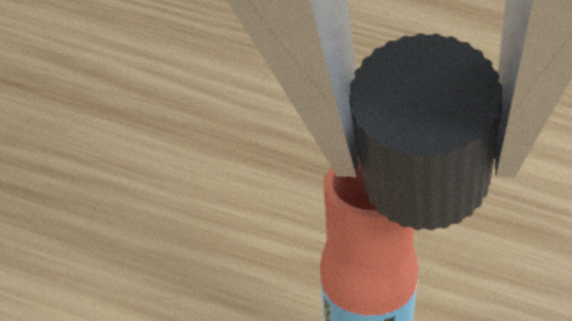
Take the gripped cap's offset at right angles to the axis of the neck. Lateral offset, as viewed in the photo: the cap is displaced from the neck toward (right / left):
Right
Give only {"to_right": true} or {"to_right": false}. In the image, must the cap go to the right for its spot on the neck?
{"to_right": false}
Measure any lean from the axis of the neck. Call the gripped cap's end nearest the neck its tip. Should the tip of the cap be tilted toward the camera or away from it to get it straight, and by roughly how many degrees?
Toward the camera, 14°
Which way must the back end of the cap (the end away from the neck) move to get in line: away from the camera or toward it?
Away from the camera
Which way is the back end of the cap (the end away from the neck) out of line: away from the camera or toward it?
Toward it
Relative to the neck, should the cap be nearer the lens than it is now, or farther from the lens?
Farther
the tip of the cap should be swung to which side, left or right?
left
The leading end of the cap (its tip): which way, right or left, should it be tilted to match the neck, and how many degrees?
Left, 6°
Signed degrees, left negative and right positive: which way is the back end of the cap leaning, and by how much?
-6°
